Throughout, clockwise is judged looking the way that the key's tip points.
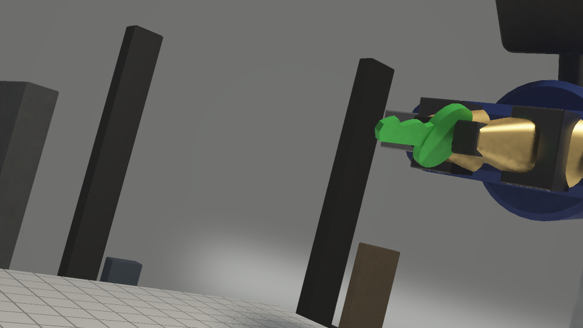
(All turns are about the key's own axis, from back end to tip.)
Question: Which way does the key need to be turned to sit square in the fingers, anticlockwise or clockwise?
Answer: Clockwise
